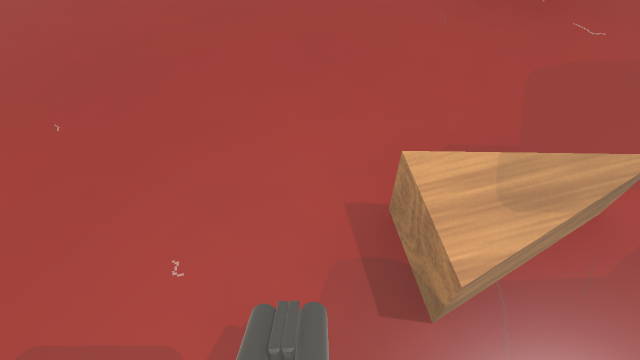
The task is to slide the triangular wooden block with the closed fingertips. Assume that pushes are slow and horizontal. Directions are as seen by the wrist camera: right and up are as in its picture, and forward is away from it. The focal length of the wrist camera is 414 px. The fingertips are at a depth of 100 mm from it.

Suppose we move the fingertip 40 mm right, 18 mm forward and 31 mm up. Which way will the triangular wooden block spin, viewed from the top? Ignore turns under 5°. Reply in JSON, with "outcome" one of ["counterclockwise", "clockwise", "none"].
{"outcome": "clockwise"}

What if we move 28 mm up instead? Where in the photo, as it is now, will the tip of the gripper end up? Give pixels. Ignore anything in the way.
(291, 219)

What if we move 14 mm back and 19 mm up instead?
(286, 267)

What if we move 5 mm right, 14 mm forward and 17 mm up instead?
(314, 253)

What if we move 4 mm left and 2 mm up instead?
(273, 327)
